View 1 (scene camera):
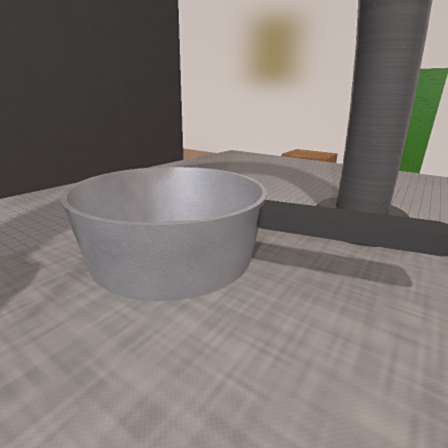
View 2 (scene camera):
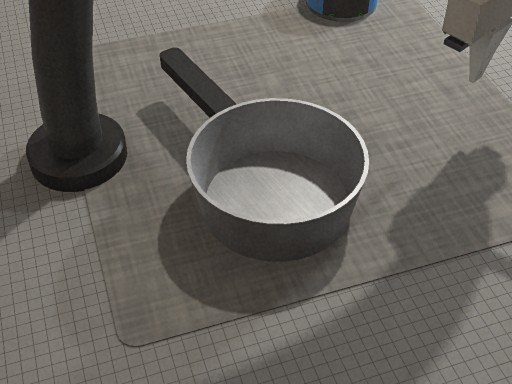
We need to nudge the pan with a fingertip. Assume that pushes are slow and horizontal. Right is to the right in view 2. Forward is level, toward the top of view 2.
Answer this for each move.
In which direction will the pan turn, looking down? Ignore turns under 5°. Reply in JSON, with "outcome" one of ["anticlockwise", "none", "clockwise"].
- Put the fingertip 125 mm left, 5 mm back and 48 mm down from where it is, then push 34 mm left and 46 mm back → {"outcome": "none"}
